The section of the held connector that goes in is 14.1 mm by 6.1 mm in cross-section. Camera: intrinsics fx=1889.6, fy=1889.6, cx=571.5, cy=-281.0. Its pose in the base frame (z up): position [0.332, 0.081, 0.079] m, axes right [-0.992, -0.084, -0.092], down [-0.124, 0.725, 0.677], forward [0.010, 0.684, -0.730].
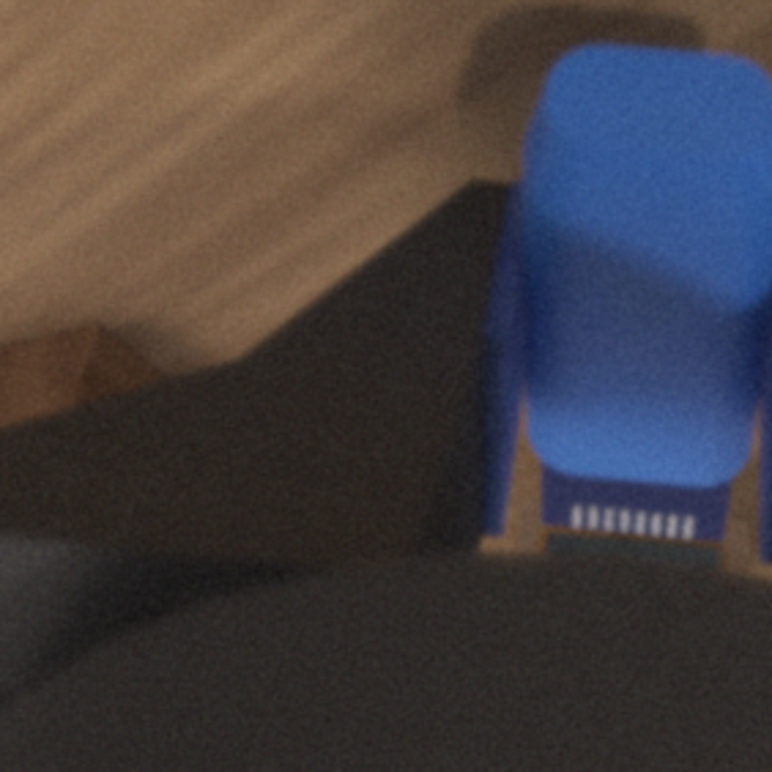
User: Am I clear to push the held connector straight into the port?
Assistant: Yes. It's lined up and straight, so guide it straight in.
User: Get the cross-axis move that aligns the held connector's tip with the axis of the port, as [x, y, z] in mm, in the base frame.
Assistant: [-0.2, 0.0, 0.0]
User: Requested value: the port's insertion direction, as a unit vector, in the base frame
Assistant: [-0.08, 1.00, 0.00]
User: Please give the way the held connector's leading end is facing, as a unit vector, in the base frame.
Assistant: [-0.07, 1.00, 0.00]
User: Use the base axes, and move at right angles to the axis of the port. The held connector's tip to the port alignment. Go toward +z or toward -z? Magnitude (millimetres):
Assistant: 0.0 mm
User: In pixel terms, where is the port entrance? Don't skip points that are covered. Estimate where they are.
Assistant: x=630, y=579
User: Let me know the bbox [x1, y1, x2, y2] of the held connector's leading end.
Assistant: [540, 450, 725, 543]
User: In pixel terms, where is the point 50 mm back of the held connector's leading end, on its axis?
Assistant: x=660, y=120
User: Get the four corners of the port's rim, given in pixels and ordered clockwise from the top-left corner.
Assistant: x=546, y=530, x=721, y=547, x=718, y=630, x=537, y=612
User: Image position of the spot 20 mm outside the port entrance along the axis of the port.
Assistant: x=638, y=469
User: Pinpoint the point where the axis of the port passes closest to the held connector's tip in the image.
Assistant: x=636, y=496
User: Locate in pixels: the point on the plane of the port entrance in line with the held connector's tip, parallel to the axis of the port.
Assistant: x=628, y=579
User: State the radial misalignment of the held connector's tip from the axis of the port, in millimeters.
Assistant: 0.2 mm
